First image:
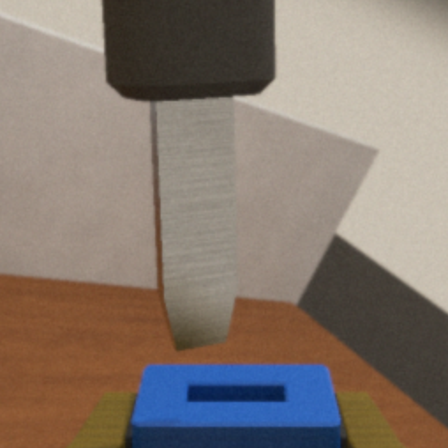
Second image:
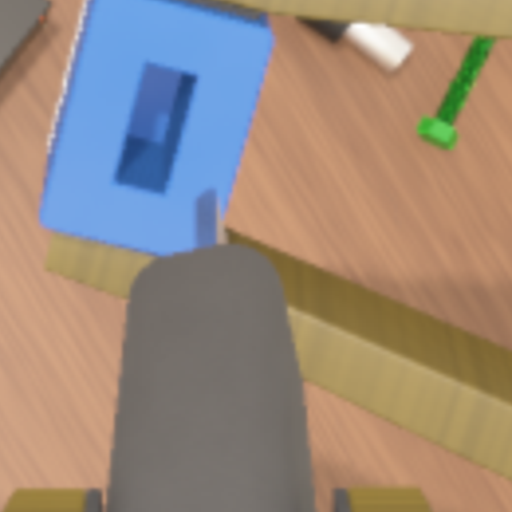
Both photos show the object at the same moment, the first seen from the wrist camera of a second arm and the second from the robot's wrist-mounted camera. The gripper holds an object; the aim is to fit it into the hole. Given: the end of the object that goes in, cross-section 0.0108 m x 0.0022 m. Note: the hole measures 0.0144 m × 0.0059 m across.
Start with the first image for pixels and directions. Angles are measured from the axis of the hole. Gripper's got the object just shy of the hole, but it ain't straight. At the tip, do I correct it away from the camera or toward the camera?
Away

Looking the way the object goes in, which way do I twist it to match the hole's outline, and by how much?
Clockwise, 27°

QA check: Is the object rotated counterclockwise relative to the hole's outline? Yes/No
Yes

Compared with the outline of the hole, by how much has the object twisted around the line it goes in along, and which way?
Anticlockwise, 27°.

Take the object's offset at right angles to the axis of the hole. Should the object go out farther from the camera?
Yes

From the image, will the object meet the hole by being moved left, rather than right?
No

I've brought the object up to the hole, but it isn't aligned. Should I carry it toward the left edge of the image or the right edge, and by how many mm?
The right edge, 5.1 mm

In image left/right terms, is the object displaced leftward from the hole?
Yes
